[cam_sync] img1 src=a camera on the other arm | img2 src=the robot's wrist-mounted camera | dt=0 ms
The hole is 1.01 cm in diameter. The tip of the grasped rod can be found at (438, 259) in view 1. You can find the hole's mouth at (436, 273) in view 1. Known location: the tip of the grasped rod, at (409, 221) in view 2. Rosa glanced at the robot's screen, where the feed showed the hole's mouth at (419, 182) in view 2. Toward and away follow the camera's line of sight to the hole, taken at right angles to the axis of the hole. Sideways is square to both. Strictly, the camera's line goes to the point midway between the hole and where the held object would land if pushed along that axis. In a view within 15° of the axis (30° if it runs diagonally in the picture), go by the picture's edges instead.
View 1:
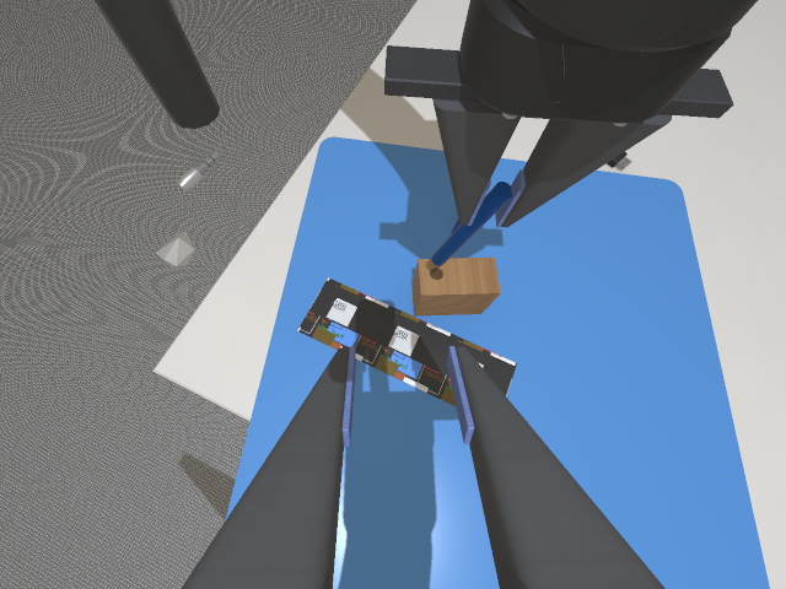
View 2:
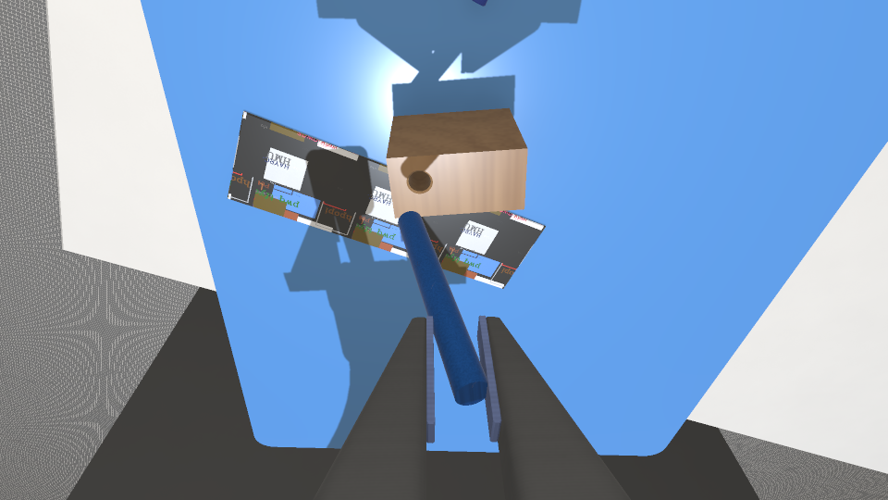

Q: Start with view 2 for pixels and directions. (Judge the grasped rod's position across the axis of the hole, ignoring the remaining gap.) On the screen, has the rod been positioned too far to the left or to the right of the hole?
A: It has been positioned too far to the left.
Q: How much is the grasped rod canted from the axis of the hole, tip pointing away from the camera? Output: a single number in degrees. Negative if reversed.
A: -1
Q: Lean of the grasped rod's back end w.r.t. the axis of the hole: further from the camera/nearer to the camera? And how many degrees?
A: Further, 1°
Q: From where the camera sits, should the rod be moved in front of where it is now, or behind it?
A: in front
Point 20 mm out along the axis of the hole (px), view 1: (441, 261)
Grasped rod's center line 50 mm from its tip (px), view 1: (472, 223)
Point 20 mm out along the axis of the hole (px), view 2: (419, 204)
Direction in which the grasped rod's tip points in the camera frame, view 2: [-0.26, -0.59, 0.76]
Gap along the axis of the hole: 28.6 mm
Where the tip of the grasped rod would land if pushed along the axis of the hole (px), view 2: (411, 187)
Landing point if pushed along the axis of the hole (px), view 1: (431, 276)
